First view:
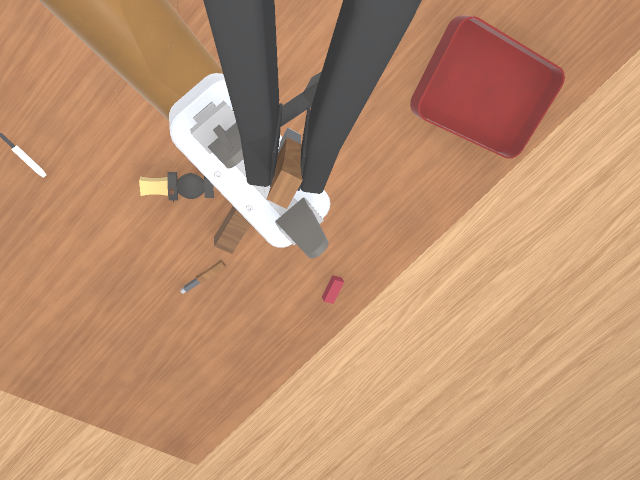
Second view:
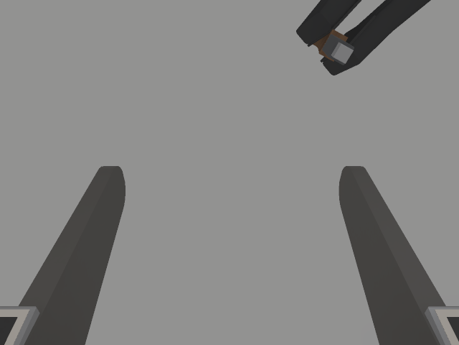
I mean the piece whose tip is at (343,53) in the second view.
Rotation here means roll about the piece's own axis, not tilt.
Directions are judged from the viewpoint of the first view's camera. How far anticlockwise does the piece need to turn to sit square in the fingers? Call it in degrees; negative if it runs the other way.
+20
